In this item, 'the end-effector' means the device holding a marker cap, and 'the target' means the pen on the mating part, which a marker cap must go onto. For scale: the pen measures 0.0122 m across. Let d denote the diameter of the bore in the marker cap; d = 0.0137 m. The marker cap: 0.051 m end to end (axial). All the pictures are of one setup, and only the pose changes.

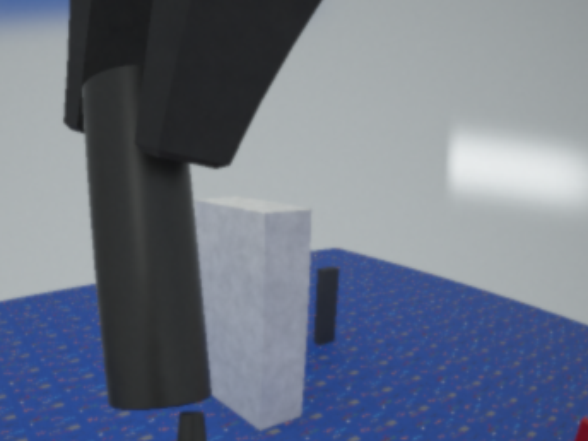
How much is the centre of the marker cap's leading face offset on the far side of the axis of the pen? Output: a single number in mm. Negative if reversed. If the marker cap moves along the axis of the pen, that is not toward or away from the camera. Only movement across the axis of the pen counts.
6.1
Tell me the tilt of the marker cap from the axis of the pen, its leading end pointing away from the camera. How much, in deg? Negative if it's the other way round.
-1
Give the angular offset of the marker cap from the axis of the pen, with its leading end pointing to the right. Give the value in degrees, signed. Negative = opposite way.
5

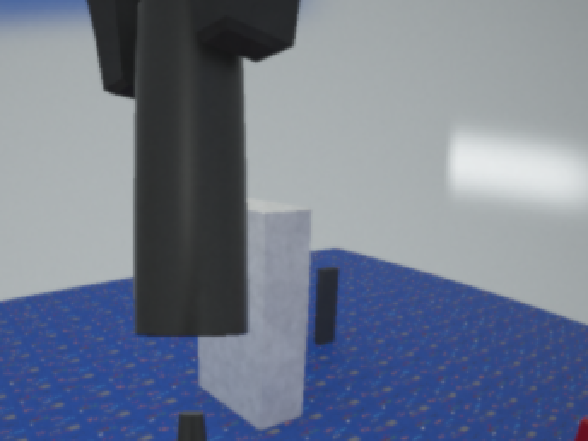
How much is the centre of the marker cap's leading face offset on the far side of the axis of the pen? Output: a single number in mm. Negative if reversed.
0.0
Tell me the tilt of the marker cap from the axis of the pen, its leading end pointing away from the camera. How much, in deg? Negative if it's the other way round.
0
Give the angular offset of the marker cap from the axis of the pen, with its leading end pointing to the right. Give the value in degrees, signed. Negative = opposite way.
0

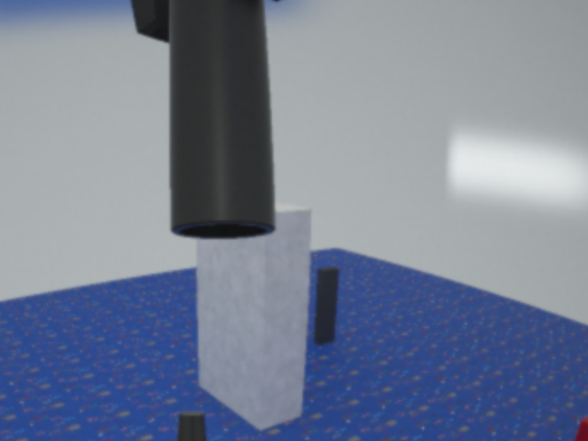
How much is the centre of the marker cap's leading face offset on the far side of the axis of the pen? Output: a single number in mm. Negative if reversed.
5.9
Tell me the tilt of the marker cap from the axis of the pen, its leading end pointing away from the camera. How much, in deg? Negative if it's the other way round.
-1
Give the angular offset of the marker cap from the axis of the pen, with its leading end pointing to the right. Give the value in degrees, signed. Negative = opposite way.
0

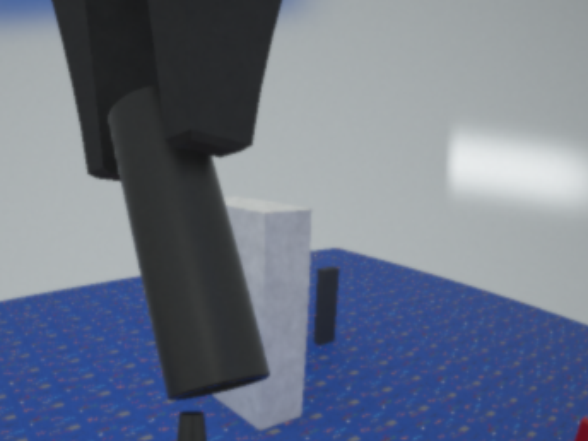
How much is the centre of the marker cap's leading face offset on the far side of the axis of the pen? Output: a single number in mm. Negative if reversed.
5.4
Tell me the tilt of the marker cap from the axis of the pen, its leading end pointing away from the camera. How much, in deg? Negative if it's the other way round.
-14
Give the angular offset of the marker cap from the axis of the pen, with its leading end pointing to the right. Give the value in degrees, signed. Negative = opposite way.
13

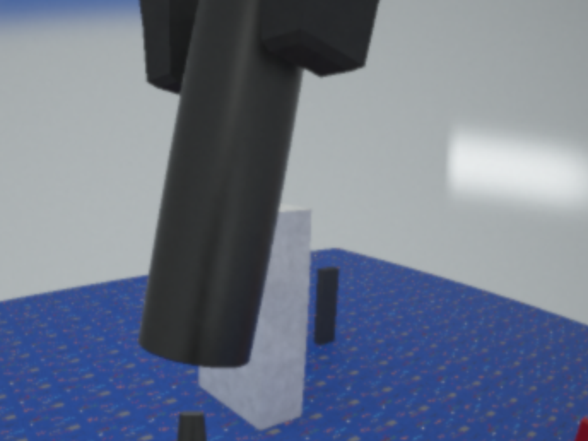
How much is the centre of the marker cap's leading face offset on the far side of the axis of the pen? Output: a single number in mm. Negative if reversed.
0.0
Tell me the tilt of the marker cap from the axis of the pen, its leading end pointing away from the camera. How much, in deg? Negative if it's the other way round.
9
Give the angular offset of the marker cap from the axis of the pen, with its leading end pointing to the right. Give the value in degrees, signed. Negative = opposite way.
-10

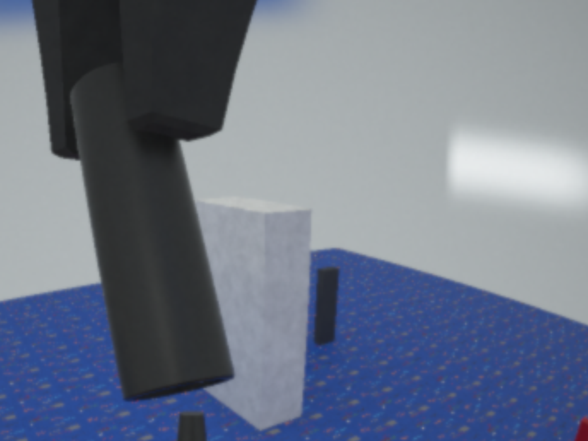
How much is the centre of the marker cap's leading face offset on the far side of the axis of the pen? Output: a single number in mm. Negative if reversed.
-1.3
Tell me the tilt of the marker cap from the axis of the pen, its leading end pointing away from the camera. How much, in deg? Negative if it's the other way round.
-13
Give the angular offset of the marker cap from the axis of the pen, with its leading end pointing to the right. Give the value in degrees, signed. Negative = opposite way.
12

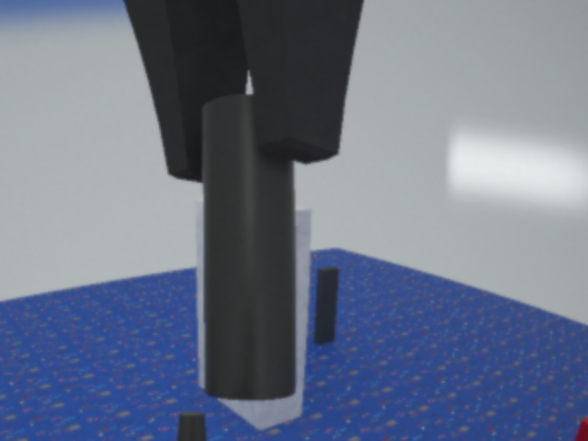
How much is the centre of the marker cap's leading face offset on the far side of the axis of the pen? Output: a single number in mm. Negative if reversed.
17.5
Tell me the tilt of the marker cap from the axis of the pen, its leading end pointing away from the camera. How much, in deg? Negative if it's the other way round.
0
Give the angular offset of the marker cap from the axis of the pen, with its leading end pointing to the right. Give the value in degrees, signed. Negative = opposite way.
0

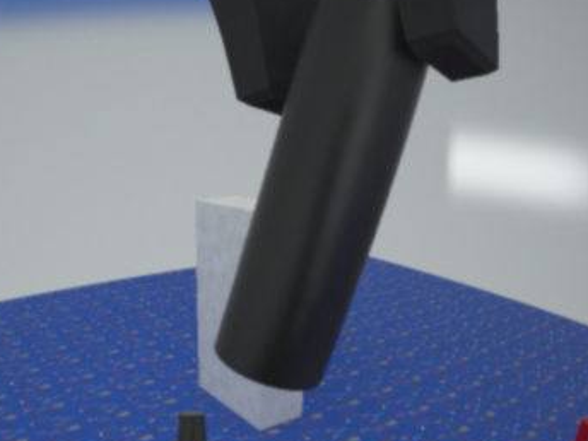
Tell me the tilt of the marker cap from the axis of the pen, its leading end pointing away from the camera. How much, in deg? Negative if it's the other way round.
18
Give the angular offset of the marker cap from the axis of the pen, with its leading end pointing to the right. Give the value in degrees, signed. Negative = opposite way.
-16
